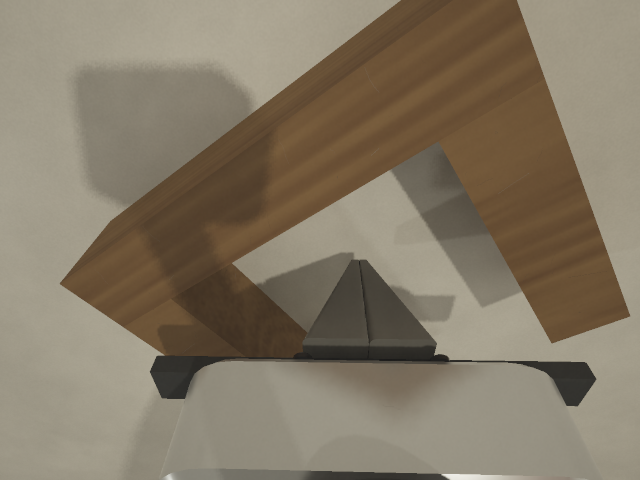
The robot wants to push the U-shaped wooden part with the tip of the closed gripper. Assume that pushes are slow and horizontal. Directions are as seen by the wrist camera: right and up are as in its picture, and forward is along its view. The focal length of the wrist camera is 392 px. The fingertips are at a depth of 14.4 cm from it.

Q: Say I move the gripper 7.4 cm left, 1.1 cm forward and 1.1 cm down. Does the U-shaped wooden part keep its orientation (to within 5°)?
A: No

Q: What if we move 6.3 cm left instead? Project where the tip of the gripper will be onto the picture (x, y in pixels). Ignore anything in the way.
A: (188, 266)
